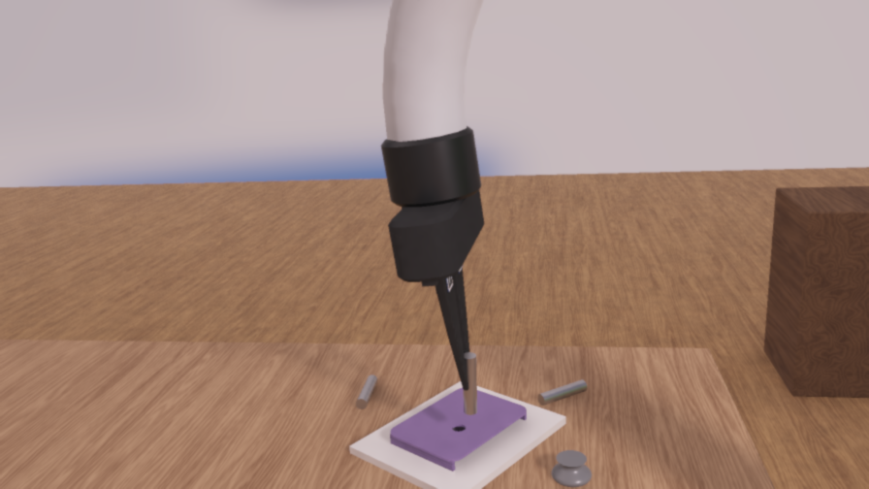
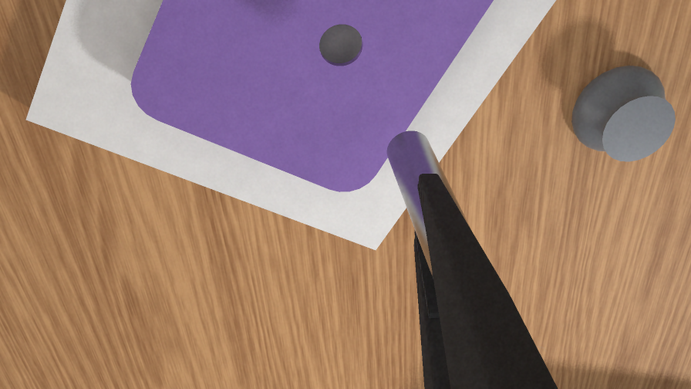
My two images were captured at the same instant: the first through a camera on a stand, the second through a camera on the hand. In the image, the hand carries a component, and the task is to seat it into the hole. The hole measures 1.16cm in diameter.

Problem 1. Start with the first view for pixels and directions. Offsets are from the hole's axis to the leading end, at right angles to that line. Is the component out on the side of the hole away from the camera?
No
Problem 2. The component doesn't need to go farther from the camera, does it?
Yes, it does.
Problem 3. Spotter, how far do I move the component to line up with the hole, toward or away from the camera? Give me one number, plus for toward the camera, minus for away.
-19.9 mm
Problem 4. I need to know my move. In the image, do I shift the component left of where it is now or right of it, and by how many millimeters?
Left of it, 10.0 mm
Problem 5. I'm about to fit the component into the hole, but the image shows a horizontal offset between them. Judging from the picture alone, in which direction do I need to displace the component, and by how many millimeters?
Left, 10.0 mm.
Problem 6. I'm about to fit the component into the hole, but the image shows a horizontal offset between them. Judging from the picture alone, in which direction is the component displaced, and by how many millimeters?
Right, 10.0 mm.
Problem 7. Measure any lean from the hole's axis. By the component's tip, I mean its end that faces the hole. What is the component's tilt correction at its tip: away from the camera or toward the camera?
The tip needs 3° toward the camera.
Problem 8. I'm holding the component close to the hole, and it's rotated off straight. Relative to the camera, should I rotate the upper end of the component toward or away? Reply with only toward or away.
away
